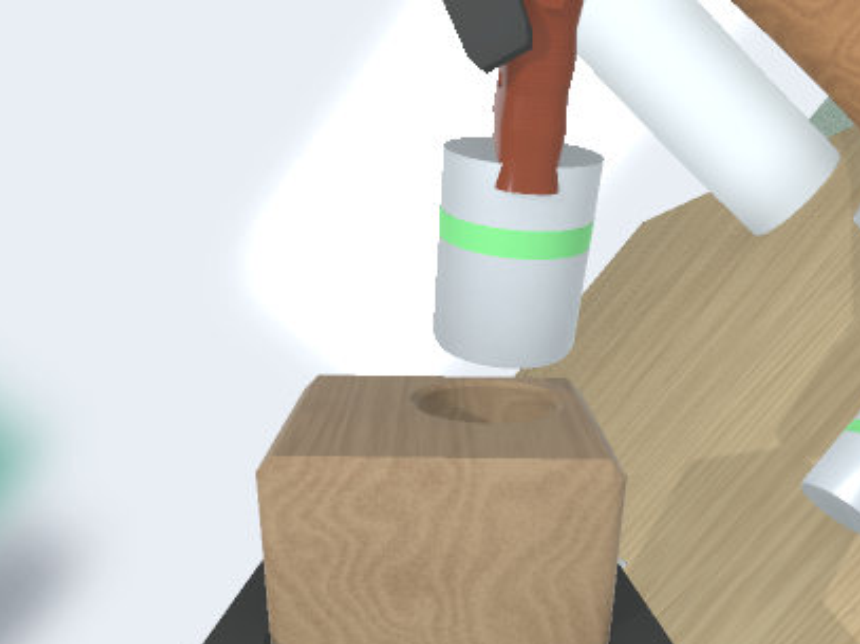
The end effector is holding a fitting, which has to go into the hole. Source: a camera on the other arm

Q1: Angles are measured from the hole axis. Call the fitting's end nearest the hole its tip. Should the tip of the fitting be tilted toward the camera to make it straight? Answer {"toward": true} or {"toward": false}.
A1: {"toward": true}
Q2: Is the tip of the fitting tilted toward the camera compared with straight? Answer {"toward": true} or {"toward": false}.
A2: {"toward": false}
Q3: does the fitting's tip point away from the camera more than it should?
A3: yes
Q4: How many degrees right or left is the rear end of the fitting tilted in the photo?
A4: 4° right.
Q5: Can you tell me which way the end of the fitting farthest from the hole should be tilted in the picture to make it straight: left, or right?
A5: Left
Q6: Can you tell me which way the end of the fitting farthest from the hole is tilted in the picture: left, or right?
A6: Right
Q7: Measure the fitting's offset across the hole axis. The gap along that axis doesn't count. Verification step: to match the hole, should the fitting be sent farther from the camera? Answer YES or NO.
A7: YES
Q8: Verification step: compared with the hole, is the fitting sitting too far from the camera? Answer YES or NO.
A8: NO
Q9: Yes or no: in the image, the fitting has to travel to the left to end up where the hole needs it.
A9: Yes
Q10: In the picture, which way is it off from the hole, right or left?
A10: right
